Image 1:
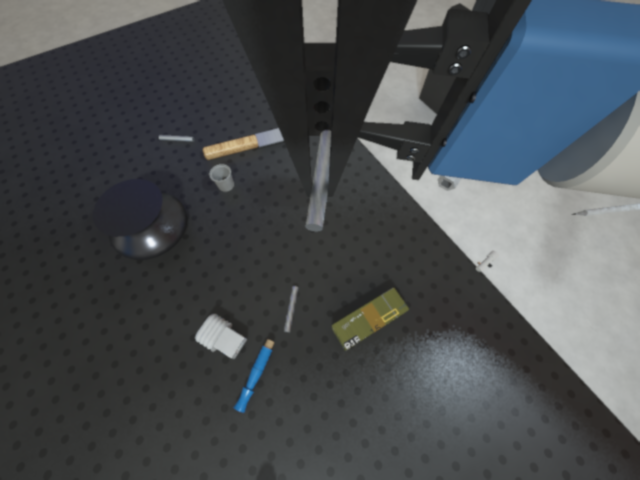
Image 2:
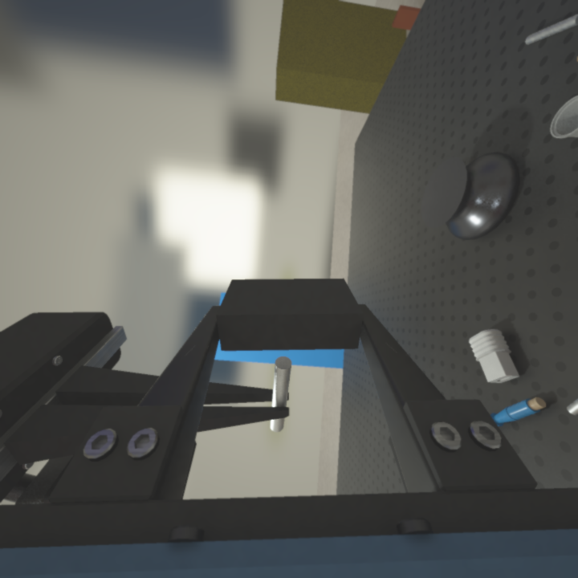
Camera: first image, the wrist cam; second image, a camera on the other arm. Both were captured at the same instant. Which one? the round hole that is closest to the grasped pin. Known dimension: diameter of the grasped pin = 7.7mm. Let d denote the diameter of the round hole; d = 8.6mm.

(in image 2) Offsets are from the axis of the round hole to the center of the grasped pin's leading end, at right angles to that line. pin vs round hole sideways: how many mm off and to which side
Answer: 2.2 mm, left
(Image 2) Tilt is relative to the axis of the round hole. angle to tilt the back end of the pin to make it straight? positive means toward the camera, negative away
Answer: +7°
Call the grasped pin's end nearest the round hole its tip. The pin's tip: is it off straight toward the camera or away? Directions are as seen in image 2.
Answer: Toward, by 7°.
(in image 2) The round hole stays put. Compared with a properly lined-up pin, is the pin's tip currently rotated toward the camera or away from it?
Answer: The tip is rotated 7° toward the camera.
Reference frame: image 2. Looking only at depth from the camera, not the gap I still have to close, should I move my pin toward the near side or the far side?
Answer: Toward the far side.
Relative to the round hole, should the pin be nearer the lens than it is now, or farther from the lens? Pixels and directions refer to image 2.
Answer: Farther
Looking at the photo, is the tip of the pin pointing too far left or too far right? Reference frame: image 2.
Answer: It's pointing too far right.
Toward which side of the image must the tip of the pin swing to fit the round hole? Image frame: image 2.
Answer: Left
